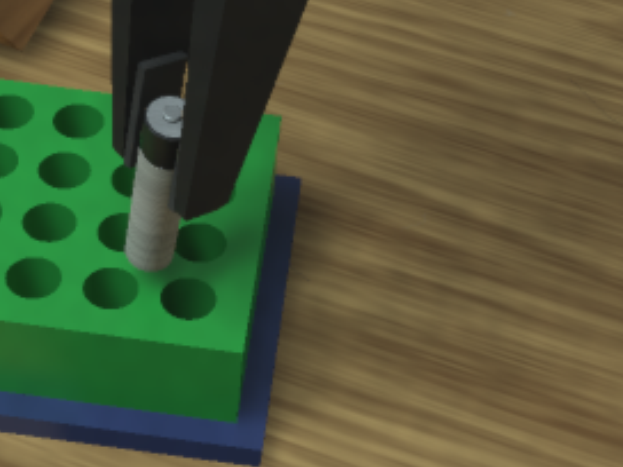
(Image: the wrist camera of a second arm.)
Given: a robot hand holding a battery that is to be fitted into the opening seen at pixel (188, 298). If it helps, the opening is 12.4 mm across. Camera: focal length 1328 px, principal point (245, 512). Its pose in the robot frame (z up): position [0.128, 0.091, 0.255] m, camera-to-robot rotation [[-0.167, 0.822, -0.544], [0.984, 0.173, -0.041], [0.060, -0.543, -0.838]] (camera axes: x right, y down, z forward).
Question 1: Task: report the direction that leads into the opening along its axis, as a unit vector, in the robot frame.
[0.00, 0.00, -1.00]
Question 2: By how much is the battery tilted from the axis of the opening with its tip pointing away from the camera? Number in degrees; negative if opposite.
9
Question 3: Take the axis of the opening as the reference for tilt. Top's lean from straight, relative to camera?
9° toward the camera.
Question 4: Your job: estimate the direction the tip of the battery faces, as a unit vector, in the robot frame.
[-0.14, -0.13, -0.98]
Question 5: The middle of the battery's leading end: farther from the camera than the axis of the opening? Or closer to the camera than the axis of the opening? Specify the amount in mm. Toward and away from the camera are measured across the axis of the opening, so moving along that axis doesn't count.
Farther, 6.3 mm
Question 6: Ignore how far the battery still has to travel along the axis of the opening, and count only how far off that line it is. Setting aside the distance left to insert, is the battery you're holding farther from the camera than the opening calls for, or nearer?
Farther
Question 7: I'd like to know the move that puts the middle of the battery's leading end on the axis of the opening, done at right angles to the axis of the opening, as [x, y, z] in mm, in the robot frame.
[4.6, 9.7, 0.0]
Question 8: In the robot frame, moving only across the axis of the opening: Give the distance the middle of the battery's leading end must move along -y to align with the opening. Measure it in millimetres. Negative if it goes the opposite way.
-9.7
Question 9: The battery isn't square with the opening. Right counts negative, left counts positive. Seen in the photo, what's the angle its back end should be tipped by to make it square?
6°
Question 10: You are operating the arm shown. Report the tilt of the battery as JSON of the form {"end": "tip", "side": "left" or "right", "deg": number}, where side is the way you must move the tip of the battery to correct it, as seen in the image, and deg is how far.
{"end": "tip", "side": "right", "deg": 6}
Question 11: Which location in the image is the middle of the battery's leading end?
(149, 252)
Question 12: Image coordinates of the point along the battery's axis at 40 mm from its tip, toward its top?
(169, 130)
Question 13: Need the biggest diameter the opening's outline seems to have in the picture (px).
56 px
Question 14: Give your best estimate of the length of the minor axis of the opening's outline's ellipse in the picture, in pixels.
42 px
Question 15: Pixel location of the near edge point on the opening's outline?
(188, 320)
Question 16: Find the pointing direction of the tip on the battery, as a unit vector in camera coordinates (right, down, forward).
[-0.16, 0.40, 0.90]
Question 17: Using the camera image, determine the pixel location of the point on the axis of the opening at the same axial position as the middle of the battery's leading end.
(189, 275)
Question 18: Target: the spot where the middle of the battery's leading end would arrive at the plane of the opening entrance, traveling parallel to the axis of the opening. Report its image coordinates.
(149, 276)
